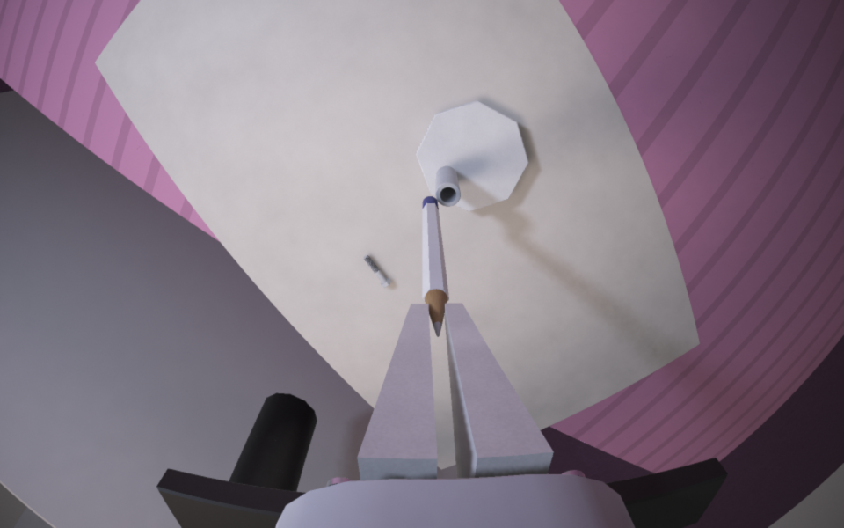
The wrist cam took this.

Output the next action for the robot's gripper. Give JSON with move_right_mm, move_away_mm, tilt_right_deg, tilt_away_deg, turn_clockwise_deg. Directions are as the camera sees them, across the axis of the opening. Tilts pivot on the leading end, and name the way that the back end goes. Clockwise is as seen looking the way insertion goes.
{"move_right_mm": 12.3, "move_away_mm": -5.0, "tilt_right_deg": -2, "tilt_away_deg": 0, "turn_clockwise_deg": 0}
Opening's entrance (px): [448, 194]
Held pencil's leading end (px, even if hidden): [430, 203]
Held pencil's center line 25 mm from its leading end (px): [430, 215]
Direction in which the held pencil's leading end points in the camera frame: [0.00, -0.44, 0.90]
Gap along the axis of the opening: 2 mm
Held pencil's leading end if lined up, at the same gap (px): [448, 195]
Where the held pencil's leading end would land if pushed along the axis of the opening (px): [430, 202]
